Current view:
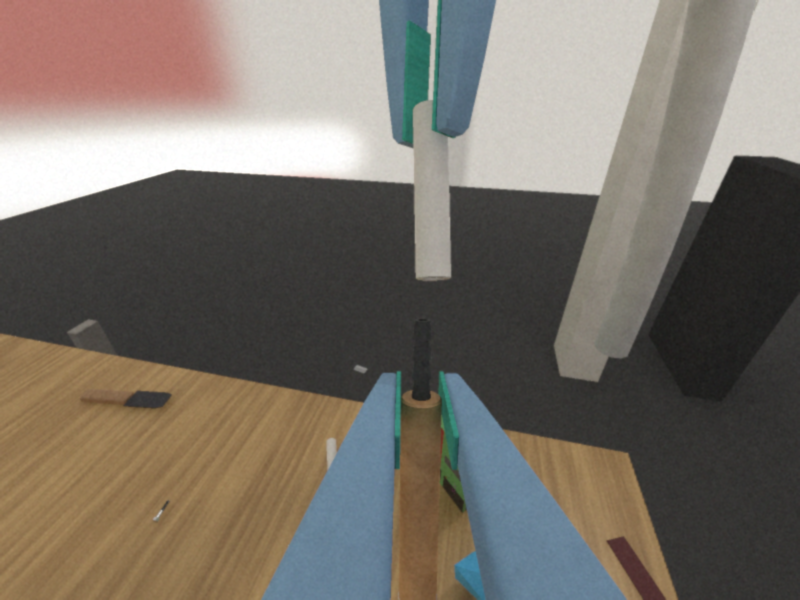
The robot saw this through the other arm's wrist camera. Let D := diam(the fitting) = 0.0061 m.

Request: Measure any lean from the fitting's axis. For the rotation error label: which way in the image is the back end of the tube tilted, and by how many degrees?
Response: Left, 2°
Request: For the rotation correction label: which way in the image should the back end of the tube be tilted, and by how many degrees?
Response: Right, 2°
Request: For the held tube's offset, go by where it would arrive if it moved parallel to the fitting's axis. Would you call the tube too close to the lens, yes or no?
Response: No
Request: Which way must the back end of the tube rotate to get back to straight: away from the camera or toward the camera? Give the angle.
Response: Toward the camera, 11°
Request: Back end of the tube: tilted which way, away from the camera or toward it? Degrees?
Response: Away from the camera, 11°
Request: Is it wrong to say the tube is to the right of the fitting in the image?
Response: No
